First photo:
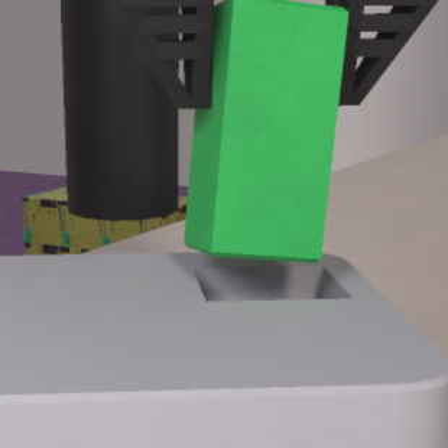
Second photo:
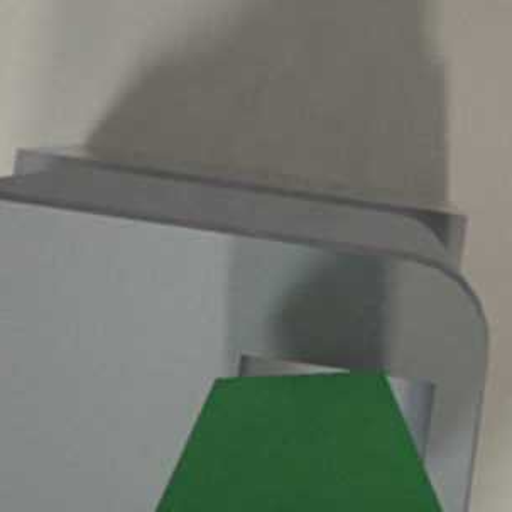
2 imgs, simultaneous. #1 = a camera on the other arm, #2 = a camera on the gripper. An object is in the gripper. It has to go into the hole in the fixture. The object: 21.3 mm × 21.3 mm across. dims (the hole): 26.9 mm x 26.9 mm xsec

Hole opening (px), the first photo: (268, 282)
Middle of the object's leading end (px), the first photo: (249, 255)
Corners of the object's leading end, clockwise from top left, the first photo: (188, 247), (281, 254), (315, 263), (214, 256)
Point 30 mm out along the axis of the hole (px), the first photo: (273, 121)
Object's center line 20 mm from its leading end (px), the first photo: (259, 148)
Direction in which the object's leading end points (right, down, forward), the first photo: [-0.08, 0.97, 0.22]
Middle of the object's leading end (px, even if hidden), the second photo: (299, 462)
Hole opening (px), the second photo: (323, 469)
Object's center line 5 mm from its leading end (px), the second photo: (299, 486)
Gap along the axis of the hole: 4.6 mm
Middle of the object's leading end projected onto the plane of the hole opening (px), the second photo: (304, 438)
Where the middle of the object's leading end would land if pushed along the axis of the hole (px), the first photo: (249, 278)

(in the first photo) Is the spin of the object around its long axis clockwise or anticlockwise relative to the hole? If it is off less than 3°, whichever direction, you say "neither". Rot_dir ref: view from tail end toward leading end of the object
Anticlockwise

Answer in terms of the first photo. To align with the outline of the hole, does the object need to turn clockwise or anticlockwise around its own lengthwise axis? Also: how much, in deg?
8° clockwise

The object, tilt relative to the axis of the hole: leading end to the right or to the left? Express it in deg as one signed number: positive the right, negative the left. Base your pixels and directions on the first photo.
-4

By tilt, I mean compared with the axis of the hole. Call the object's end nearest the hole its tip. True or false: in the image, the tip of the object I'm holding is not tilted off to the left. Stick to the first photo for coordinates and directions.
False

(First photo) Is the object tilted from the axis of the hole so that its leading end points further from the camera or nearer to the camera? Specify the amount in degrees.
8° nearer

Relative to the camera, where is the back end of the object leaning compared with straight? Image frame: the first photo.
Away from the camera

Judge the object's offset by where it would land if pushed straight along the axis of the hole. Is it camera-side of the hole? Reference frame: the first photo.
No.

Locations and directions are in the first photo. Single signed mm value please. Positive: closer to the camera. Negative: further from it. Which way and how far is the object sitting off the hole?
-3.1

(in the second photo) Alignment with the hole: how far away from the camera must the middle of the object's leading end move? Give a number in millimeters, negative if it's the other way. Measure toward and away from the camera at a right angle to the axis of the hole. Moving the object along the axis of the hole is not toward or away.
3.7

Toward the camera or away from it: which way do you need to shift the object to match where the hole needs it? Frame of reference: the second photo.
Away
